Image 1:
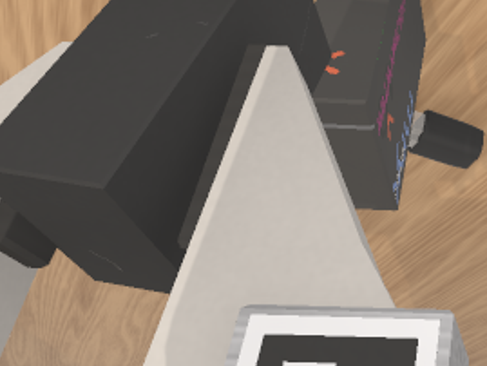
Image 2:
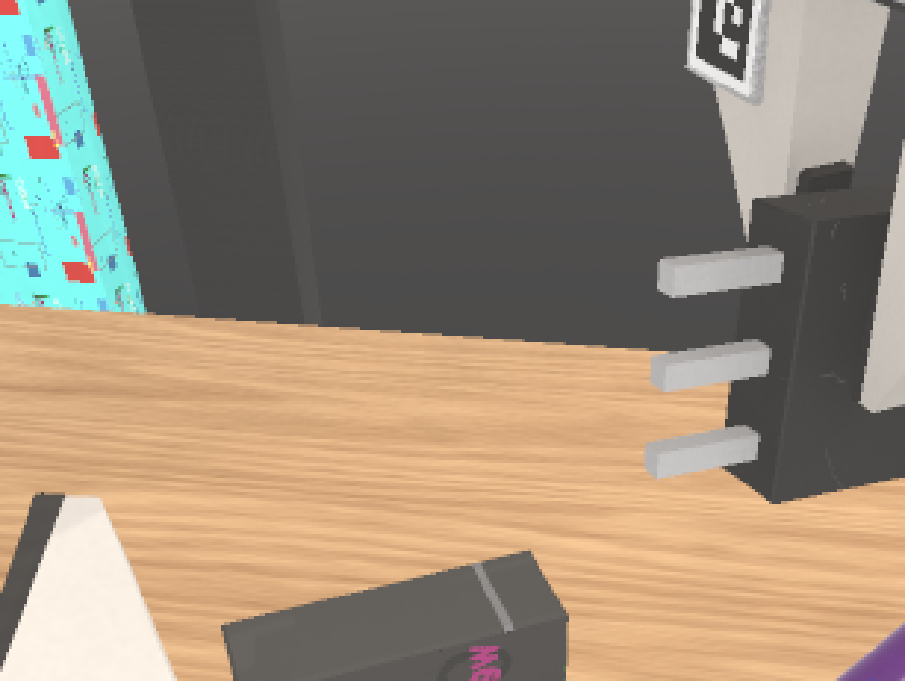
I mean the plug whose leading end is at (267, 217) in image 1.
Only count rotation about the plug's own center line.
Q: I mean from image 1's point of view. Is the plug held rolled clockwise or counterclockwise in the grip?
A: clockwise

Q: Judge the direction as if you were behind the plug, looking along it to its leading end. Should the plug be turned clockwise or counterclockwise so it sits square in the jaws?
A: counterclockwise

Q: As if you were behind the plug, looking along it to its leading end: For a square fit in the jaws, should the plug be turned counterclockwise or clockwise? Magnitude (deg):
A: 8 degrees counterclockwise

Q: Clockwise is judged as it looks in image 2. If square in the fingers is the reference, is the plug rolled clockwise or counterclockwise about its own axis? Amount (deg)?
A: 8 degrees counterclockwise
